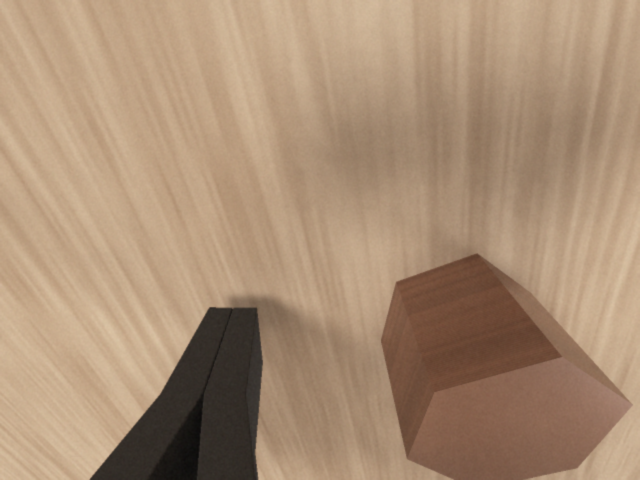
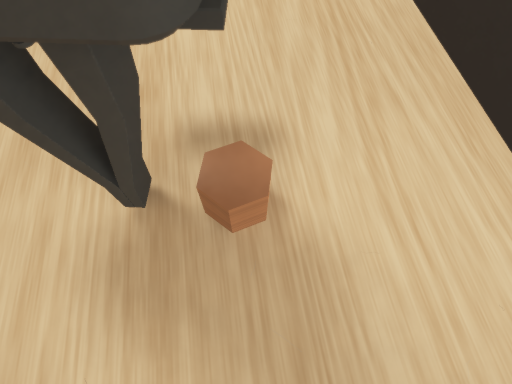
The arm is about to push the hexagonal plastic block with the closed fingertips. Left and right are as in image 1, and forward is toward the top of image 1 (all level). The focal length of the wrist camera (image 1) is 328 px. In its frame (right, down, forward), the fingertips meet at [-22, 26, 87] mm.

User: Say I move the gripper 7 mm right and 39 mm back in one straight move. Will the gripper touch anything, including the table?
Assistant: No.

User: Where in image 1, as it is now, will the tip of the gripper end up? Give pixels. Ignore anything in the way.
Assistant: [273, 425]

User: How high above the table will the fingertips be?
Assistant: 7 mm

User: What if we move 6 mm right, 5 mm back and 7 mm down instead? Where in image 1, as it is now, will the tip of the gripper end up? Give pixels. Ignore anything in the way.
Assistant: [263, 331]

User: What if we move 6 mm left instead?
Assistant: [214, 336]

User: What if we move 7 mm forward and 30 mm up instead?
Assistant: [194, 433]
